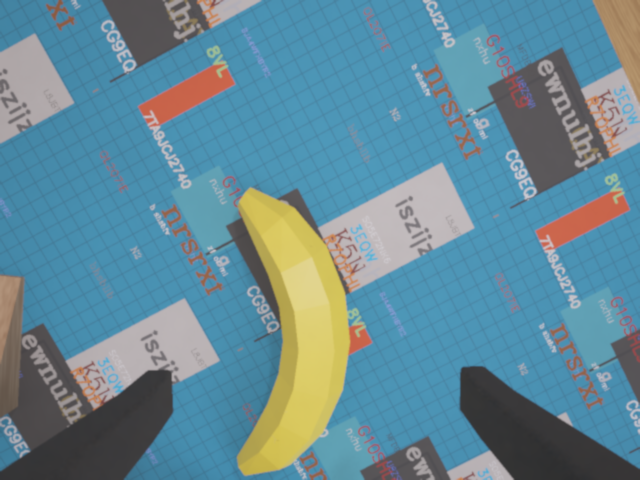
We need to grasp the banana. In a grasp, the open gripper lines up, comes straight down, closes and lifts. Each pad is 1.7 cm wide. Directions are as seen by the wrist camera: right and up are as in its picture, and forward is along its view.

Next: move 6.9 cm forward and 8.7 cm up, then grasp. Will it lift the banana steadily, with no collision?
No

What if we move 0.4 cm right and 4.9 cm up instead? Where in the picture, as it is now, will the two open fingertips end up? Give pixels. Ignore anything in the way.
(184, 257) and (471, 254)

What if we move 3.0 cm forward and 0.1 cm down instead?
(195, 372) and (438, 369)
